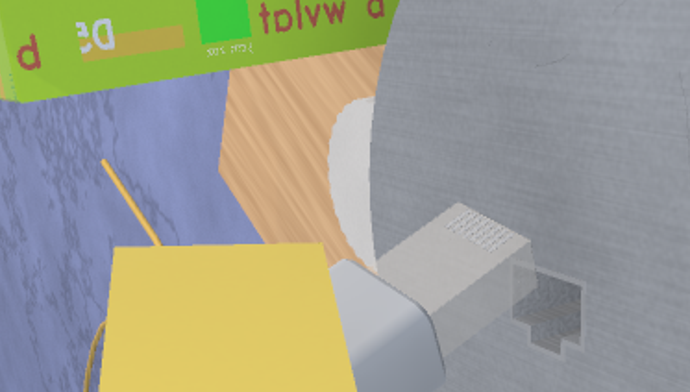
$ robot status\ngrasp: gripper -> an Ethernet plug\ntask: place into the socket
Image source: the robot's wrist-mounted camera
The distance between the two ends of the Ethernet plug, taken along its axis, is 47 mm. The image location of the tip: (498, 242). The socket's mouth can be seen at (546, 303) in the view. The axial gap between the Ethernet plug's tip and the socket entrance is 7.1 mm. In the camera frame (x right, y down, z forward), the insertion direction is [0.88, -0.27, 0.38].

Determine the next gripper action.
Tilt the Ethernet plug's tail end 19.6° up in the image and 7.3° towards the camera, pivoting on its tip. Twist it 13.4° counterclockwise, as seen from its tail end. Shift the Ethernet plug 8 mm down in the image and 4 mm away from the camera. Then guide it straight in.
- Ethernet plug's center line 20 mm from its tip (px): (360, 344)
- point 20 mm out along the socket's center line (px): (403, 344)
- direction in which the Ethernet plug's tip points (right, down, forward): [0.78, -0.58, 0.21]
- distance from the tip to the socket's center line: 9 mm
